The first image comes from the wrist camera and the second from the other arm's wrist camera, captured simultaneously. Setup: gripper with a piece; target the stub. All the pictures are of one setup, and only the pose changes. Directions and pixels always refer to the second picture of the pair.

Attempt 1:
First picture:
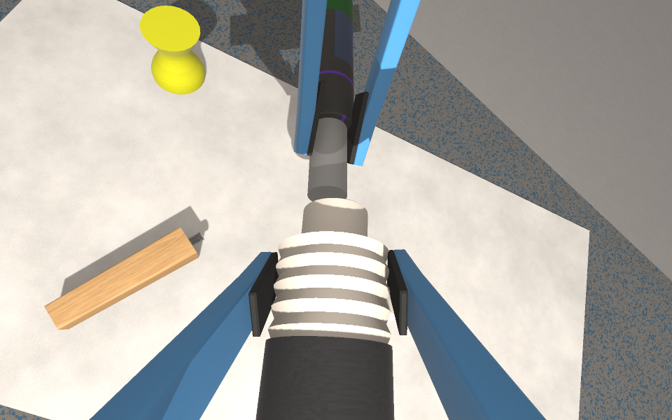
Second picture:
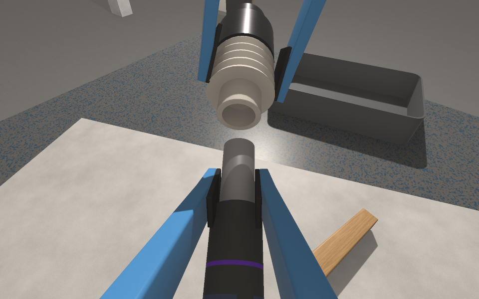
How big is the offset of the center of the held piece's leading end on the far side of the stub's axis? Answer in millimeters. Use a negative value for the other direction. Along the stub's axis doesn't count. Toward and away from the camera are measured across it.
-10.7
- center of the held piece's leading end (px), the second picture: (238, 115)
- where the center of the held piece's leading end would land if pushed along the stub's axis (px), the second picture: (237, 134)

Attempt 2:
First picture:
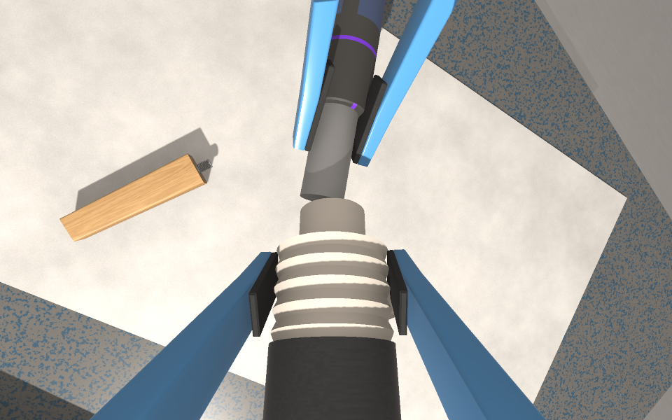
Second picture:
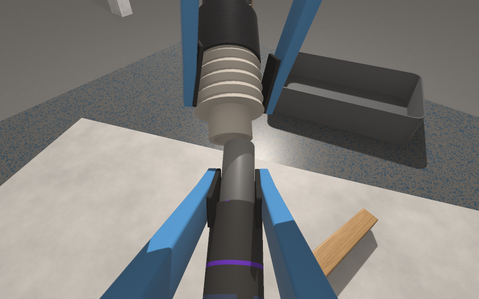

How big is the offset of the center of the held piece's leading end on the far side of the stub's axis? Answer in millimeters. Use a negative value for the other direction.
-0.7
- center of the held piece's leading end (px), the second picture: (230, 139)
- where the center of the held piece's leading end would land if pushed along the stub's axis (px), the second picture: (230, 146)
